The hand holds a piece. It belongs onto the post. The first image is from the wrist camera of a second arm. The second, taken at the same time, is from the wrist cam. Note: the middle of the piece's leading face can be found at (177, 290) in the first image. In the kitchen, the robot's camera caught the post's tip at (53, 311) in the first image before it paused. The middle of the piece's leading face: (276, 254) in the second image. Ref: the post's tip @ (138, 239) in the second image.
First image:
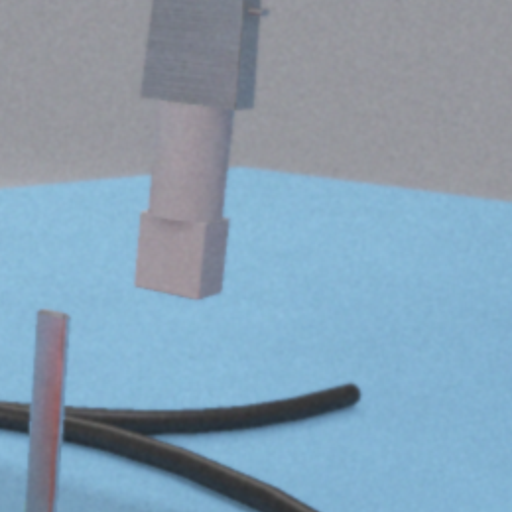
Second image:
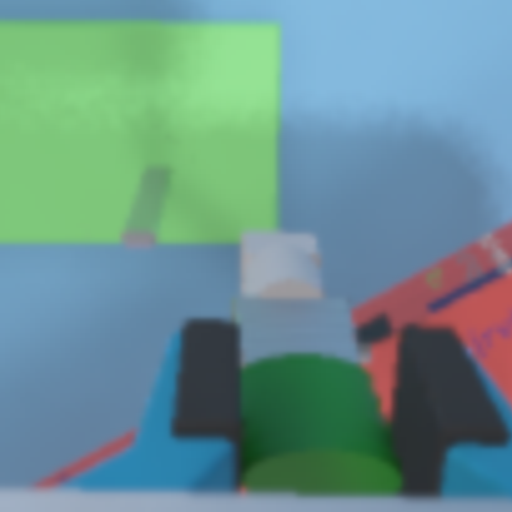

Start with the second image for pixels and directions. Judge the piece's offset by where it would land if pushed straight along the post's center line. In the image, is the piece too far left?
No
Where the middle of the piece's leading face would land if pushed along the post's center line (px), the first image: (173, 336)
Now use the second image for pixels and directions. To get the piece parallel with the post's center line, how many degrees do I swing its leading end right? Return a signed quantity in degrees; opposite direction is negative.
2
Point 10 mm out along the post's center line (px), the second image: (133, 257)
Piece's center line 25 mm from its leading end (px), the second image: (289, 317)
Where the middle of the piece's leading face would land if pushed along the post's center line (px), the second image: (275, 242)
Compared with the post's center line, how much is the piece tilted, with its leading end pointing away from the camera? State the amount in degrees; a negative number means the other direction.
-2
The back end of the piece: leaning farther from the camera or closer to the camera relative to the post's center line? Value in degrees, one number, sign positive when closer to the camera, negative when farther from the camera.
-2
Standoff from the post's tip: 6.4 mm
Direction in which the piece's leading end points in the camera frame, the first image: [-0.07, 0.92, 0.38]
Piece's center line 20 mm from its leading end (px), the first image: (192, 141)
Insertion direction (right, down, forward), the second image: [0.00, -0.46, 0.89]
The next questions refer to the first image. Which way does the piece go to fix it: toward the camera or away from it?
Away from the camera, 11.1 mm.
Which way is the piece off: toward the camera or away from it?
Toward the camera, 11.1 mm.
